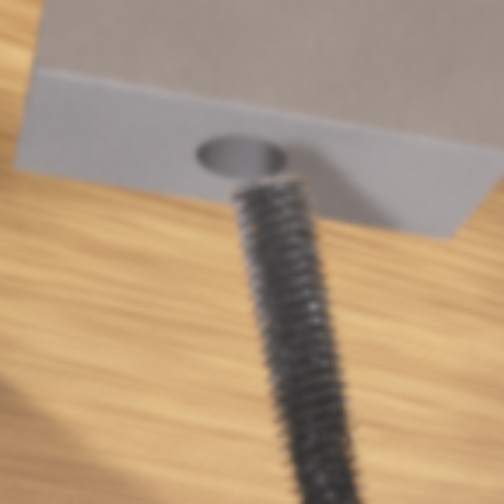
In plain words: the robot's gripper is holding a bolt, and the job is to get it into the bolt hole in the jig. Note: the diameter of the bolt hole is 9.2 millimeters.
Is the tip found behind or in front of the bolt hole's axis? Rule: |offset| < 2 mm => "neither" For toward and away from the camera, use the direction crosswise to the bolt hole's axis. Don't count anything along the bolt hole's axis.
in front
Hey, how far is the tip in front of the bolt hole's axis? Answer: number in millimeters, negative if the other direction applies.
4.0
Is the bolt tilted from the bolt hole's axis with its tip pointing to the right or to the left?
left
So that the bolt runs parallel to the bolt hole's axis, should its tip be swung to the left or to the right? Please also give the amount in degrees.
right, 15 degrees
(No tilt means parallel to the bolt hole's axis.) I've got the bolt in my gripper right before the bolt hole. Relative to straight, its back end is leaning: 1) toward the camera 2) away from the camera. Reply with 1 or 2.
2
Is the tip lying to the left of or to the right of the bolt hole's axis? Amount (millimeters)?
right, 2.8 mm
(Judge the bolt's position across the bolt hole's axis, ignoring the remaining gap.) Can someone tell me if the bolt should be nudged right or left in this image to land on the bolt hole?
It should be nudged left.
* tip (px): (268, 186)
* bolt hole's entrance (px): (241, 158)
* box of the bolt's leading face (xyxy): [229, 174, 307, 197]
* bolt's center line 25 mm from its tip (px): (320, 448)
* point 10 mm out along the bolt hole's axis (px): (234, 249)
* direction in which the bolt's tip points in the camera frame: [-0.20, -0.94, 0.29]
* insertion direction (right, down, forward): [0.04, -0.85, 0.53]
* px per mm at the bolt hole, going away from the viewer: 4.8
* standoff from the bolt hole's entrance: 5.0 mm
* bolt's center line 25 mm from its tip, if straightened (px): (250, 440)
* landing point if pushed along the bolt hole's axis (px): (272, 140)
